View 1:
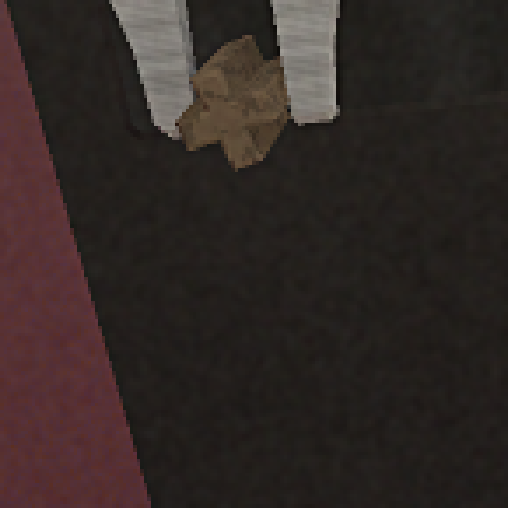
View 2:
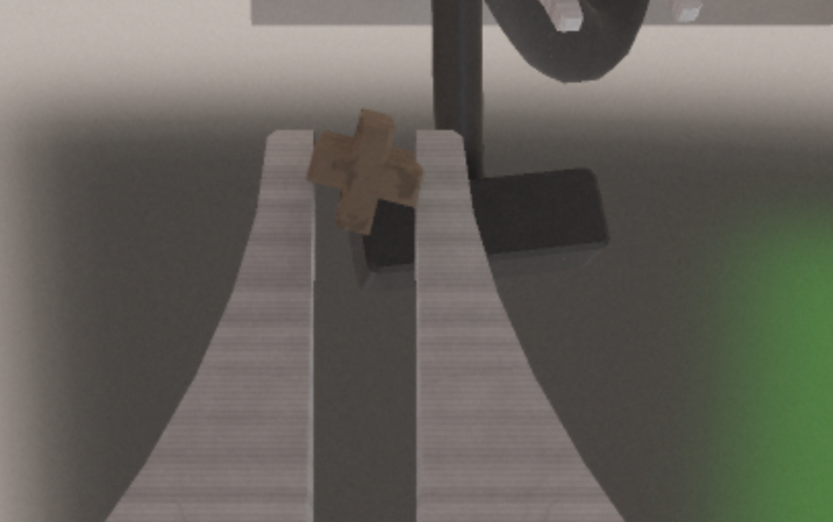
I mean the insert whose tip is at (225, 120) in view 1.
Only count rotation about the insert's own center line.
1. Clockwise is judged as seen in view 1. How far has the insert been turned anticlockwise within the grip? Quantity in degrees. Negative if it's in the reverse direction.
14
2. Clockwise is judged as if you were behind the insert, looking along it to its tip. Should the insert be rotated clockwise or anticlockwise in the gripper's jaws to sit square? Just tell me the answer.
anticlockwise
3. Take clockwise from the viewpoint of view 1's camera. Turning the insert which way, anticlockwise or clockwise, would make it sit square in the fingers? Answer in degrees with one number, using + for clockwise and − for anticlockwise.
14
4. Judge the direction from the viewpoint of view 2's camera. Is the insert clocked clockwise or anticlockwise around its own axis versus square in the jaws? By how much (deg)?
14 degrees clockwise
